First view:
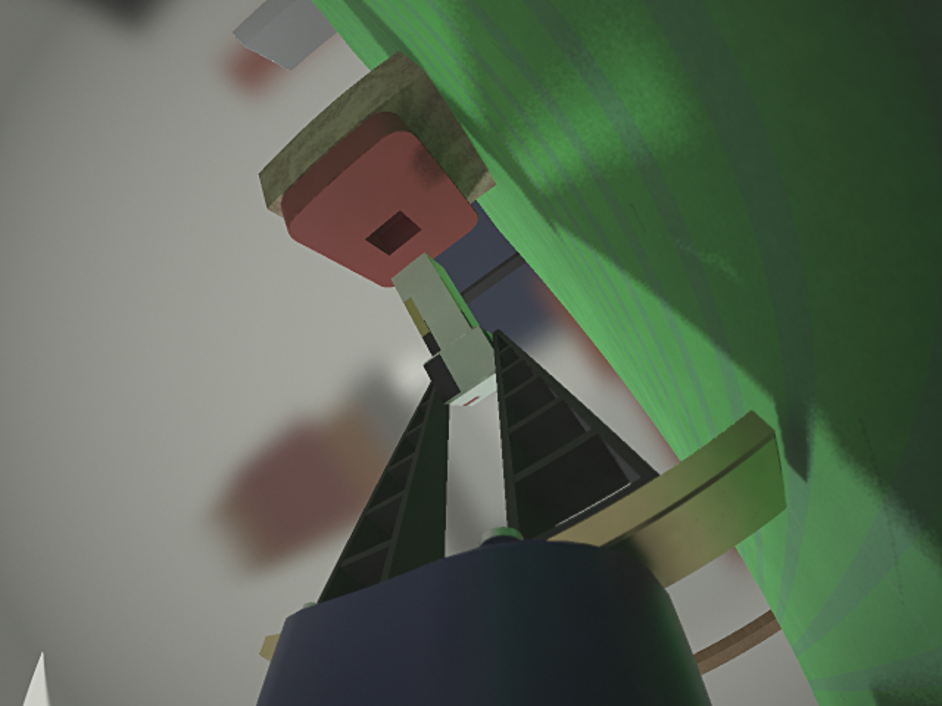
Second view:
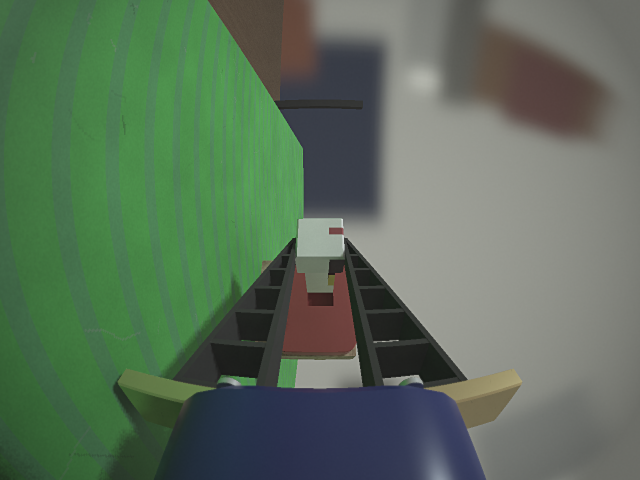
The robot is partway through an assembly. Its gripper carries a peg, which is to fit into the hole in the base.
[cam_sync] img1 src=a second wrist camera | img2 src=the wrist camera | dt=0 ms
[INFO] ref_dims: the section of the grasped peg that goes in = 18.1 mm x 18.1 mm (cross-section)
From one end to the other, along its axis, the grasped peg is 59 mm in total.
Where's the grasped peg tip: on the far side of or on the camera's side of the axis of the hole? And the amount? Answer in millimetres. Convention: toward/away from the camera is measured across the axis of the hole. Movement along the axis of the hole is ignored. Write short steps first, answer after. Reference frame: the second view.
The second view: tip at (320, 280), hole at (320, 293)
The first view: tip at (417, 272), hole at (394, 234)
Let g be the gap along the axis, d the offset away from the second view's camera, and s the offset to the right in the second view
s ≈ -0.3 mm
In the second view it looks 9.5 mm out along the axis: 0.34 g + 0.94 d = 9.5
In the first view it looks 19.7 mm out along the axis: 0.77 g + 0.62 d + 0.16 s = 19.7
Solving: g = 24.7 mm, d = 1.2 mm
Answer: 1.2 mm to the far side
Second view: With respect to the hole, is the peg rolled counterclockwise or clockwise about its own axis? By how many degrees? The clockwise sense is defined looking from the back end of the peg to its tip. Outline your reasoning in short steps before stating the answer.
Across its tip, its midline runs from (307, 280) to (332, 280)
Matched to the hole, that would run from (307, 280) to (332, 280)
So it's rolled about 0°
Answer: 0 degrees
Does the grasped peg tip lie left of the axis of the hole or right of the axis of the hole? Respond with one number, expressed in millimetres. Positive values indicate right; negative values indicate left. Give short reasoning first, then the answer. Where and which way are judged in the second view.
Tip at (320, 280), hole at (320, 293)
Gap along the axis ≈ 24.7 mm
Pushed straight in, it lands at (320, 292)
Its miss has a component of 0.3 px left
Scale that way ≈ 1.24 px/mm
Offset = 0.3 / 1.24 = 0.2 mm
Answer: -0.2
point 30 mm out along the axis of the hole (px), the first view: (421, 281)
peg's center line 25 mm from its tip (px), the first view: (444, 318)
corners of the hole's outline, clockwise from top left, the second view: (307, 281), (332, 281), (333, 305), (307, 305)
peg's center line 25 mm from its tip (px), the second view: (320, 265)
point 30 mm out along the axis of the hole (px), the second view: (320, 279)
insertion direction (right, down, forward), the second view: [0.00, 0.52, 0.85]
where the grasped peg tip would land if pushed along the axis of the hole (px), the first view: (395, 234)
